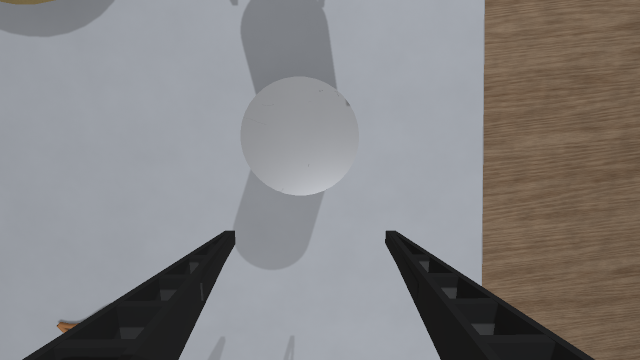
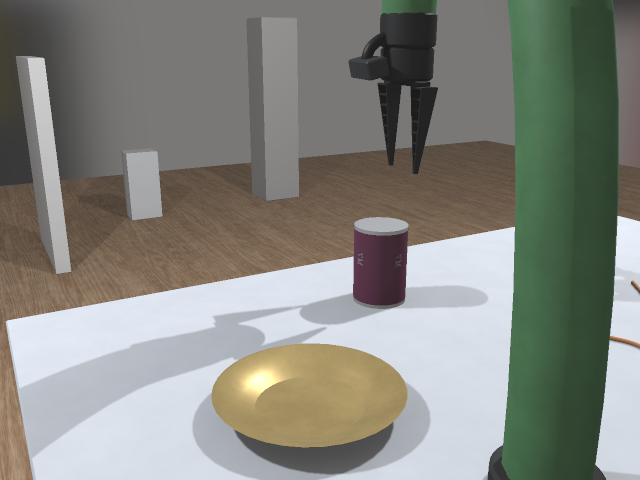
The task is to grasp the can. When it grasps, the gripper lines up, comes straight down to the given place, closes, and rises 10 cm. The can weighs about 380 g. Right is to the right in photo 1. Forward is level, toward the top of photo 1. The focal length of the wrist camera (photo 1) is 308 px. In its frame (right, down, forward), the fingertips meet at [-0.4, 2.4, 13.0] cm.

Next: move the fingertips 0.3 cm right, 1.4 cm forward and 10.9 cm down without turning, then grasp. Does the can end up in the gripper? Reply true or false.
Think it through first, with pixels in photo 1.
Open fingertips: [272, 161] and [356, 161]
Their height above the table: 7.4 cm
Way in: a finger hits the can at [265, 174].
Answer: false

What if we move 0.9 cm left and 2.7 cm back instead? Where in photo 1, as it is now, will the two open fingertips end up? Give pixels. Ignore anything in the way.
[219, 293] and [363, 292]

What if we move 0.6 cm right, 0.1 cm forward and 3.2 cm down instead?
[262, 209] and [382, 209]

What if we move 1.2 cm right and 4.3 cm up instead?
[240, 298] and [459, 296]

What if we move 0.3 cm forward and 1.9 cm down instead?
[244, 215] and [376, 215]

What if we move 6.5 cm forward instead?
[224, 72] and [393, 74]

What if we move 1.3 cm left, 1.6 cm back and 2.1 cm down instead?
[221, 249] and [348, 248]

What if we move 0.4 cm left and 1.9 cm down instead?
[236, 220] and [367, 220]

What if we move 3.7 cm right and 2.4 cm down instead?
[322, 216] and [447, 216]
